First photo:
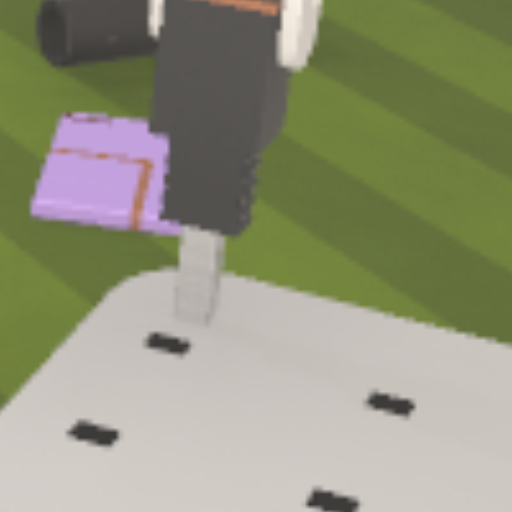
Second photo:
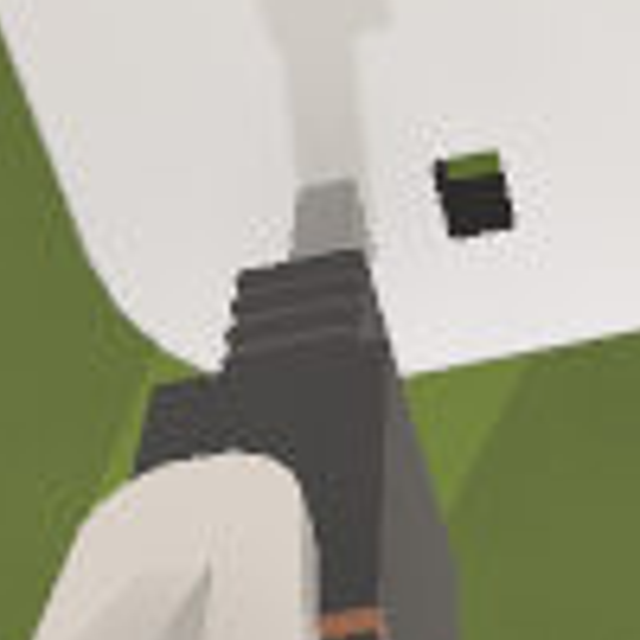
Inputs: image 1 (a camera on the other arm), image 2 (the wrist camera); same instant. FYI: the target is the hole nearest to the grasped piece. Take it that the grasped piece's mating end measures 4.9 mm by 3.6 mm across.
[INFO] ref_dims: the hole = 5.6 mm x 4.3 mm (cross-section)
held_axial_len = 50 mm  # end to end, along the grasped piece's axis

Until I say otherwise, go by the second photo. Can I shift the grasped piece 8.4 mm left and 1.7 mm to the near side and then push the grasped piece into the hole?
No. That move goes the wrong way. Shift the grasped piece 8.4 mm right and 1.7 mm to the near side. Then guide it straight in.
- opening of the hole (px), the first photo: [168, 344]
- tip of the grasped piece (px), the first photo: [193, 317]
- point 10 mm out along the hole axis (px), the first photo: [176, 275]
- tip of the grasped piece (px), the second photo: [336, 216]
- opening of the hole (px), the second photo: [473, 195]
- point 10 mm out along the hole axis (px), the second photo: [476, 278]
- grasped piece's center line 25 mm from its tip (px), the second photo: [312, 456]
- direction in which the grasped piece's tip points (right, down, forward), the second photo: [0.00, -0.53, 0.85]
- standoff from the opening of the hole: 0.2 mm
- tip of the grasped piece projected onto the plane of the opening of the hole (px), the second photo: [336, 215]
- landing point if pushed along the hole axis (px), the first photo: [193, 318]
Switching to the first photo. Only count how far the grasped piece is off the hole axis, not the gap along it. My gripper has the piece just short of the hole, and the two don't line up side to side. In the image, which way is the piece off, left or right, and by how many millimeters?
Right, 2.9 mm
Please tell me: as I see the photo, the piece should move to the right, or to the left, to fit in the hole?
To the left
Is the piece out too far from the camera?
Yes
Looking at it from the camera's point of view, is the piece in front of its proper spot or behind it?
behind
